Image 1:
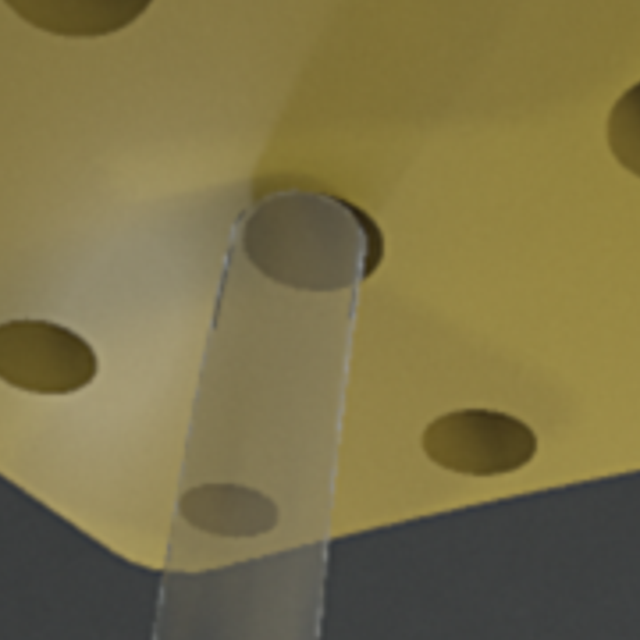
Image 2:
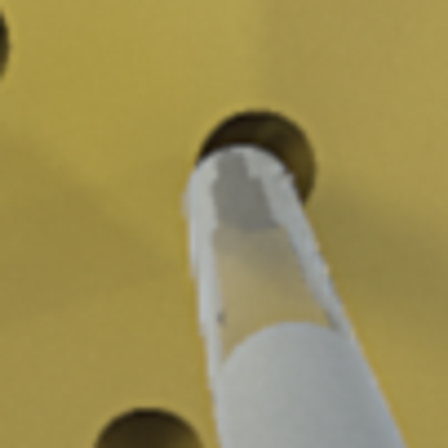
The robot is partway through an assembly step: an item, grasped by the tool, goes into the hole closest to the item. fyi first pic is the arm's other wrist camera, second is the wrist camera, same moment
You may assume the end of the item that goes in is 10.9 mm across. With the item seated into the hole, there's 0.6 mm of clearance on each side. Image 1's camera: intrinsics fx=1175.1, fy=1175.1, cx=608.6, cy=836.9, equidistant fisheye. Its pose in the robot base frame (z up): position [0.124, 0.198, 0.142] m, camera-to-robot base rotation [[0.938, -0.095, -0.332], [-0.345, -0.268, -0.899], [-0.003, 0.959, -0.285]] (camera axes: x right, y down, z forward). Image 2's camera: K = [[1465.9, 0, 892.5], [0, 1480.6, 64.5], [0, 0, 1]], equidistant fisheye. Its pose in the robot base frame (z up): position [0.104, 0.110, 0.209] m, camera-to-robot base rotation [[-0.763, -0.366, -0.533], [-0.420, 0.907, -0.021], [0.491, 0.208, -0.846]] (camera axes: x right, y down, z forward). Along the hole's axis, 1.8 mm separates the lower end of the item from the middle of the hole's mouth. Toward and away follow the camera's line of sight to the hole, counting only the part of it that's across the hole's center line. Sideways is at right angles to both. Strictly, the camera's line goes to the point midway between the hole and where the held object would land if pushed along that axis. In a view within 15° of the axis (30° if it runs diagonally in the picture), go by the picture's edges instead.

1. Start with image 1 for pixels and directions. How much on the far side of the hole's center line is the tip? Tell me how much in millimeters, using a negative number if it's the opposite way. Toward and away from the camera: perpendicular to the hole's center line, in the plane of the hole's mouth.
-2.8
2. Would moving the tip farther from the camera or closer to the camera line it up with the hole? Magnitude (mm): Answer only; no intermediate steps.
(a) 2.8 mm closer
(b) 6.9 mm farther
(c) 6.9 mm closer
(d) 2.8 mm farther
d
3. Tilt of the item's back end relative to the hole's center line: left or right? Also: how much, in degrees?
1 degree right
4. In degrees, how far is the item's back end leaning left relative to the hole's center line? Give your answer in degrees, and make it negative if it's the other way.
-1
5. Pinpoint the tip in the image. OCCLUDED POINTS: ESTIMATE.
(299, 234)
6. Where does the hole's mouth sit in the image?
(313, 244)
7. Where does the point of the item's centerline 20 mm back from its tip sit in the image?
(264, 428)
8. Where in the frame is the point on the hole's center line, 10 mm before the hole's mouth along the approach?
(295, 331)
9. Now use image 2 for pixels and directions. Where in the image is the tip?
(239, 201)
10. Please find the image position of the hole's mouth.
(256, 170)
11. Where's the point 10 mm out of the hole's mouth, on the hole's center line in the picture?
(266, 201)
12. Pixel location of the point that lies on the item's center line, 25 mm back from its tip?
(263, 289)
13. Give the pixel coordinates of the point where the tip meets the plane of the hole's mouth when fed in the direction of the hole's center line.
(237, 196)
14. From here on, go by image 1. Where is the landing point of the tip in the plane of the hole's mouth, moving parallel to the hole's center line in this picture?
(302, 219)
